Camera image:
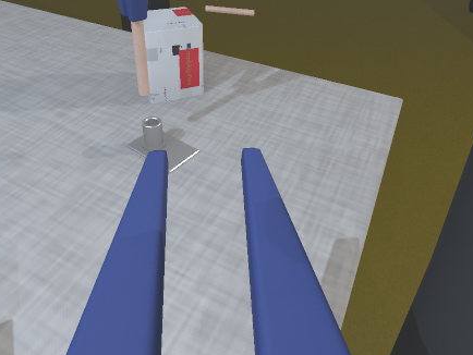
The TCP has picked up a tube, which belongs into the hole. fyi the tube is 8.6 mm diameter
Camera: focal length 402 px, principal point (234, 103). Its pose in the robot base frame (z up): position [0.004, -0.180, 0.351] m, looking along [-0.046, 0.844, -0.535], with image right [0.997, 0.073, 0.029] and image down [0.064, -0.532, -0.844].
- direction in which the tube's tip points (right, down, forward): [-0.03, 0.84, 0.53]
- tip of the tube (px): (144, 93)
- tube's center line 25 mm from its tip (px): (141, 64)
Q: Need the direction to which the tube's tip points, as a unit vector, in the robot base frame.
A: [0.00, 0.00, -1.00]
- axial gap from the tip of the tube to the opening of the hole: 24.8 mm
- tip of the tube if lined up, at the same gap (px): (149, 95)
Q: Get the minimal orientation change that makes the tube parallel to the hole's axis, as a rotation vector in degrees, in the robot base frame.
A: [0, 0, 0]
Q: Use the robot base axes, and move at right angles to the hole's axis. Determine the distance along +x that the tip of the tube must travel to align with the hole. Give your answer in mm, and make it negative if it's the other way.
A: +4.6
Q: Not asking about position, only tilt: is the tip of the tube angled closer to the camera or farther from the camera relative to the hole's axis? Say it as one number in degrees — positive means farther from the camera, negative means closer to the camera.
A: 0
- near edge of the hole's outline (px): (152, 125)
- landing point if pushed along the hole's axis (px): (147, 119)
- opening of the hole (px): (151, 121)
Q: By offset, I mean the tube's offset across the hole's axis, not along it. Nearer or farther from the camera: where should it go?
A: nearer
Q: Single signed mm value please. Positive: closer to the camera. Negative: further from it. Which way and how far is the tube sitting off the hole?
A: -4.1
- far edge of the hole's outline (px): (151, 117)
